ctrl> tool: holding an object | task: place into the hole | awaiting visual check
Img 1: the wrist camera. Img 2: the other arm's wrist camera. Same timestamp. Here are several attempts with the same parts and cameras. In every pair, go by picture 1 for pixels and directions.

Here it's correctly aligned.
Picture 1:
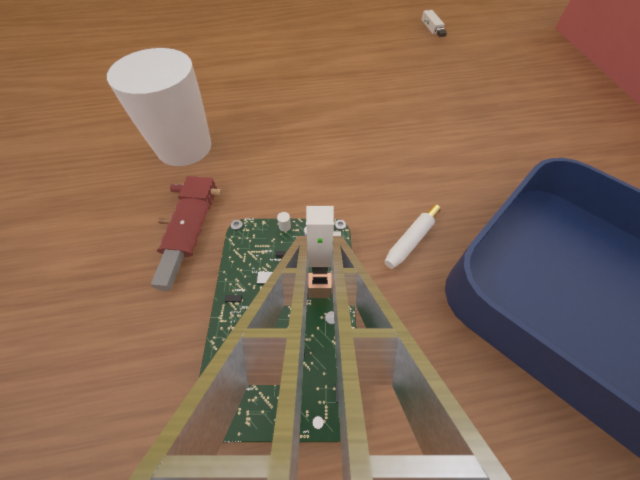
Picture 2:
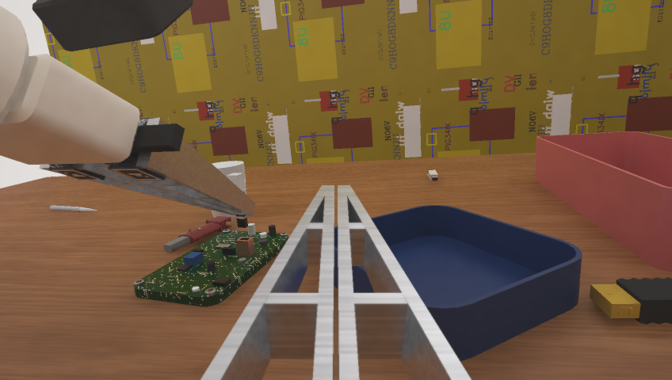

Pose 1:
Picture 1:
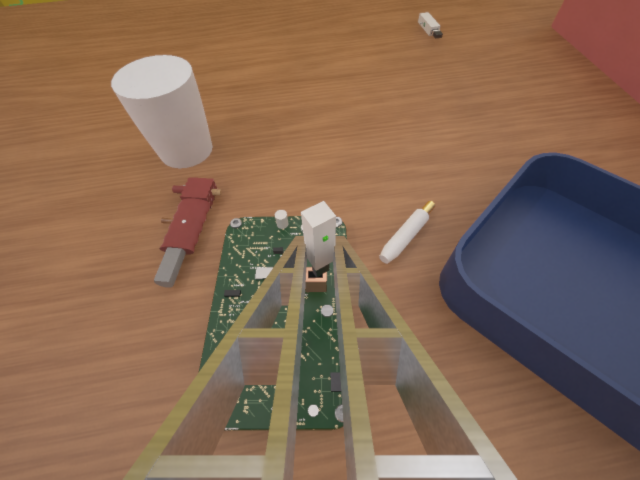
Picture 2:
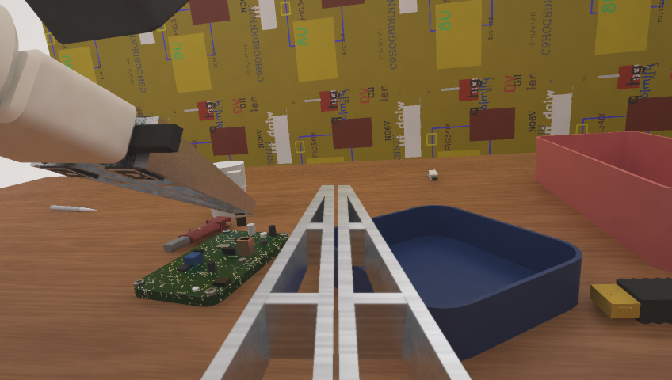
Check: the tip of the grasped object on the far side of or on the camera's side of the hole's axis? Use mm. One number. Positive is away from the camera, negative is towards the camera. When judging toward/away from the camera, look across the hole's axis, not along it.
-5.0
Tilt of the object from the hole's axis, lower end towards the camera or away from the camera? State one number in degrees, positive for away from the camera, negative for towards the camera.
0
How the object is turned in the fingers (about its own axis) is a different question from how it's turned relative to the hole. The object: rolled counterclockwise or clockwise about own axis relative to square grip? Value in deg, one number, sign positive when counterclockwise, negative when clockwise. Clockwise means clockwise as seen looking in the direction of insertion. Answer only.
+31
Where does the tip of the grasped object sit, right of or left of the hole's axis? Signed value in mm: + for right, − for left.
+2.6
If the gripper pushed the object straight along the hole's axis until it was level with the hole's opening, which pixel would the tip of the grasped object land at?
(321,283)
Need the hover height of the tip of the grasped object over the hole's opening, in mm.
12.3

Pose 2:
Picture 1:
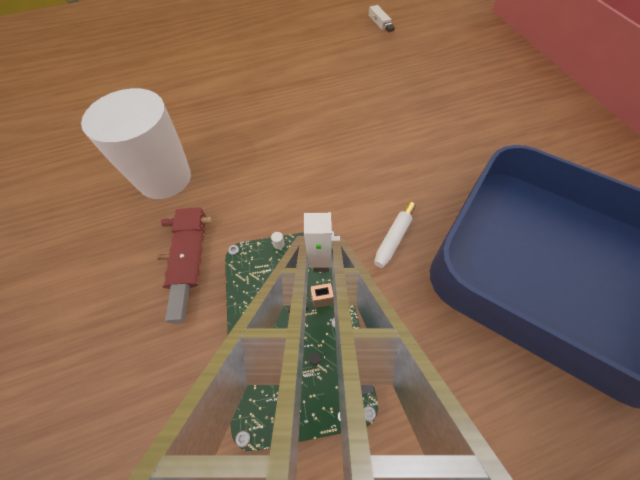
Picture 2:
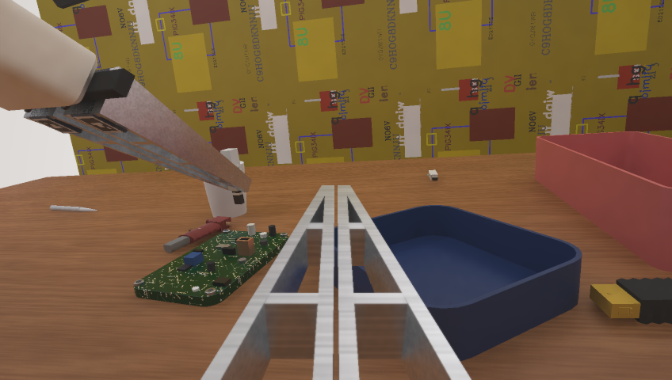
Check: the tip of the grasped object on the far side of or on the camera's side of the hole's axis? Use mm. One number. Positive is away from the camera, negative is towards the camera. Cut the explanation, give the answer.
+0.1
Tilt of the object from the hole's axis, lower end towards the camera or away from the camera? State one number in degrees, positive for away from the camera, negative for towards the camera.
+3
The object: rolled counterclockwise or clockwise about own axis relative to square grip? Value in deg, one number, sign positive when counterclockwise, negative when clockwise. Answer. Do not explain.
0
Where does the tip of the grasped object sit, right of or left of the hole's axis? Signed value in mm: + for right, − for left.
0.0
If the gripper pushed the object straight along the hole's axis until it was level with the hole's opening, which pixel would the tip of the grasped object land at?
(322,291)
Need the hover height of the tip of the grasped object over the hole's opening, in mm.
27.7

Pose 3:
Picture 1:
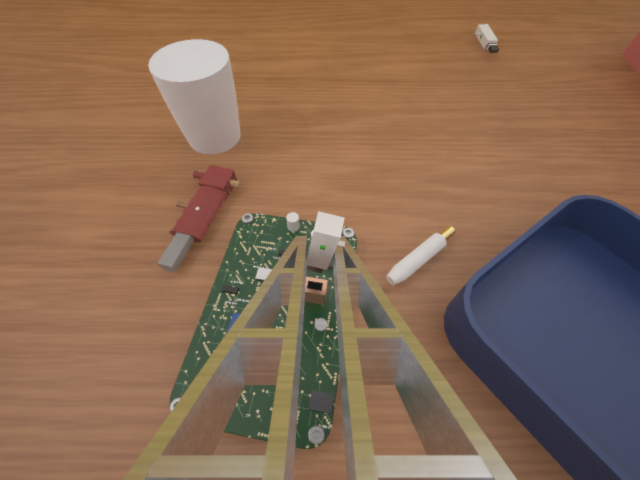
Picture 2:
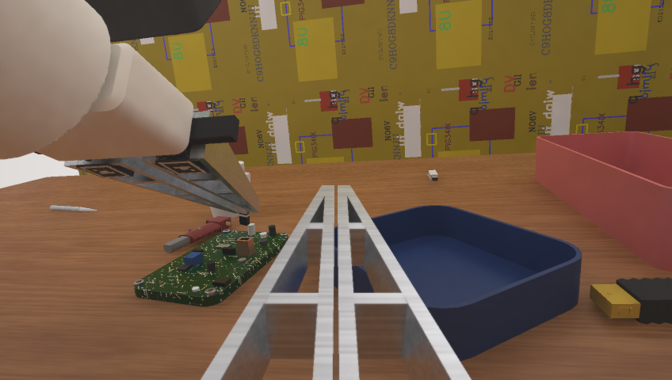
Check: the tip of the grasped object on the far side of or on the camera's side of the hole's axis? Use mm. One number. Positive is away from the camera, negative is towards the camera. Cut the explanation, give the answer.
+3.5
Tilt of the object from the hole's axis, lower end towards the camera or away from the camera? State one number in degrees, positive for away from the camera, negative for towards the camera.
+7
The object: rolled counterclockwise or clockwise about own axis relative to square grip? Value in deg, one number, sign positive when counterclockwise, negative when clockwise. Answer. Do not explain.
-11
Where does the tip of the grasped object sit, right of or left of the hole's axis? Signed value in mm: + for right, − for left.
+0.2
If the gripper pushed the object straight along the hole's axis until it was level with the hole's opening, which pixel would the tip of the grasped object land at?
(315,278)
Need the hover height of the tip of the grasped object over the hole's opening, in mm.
10.5
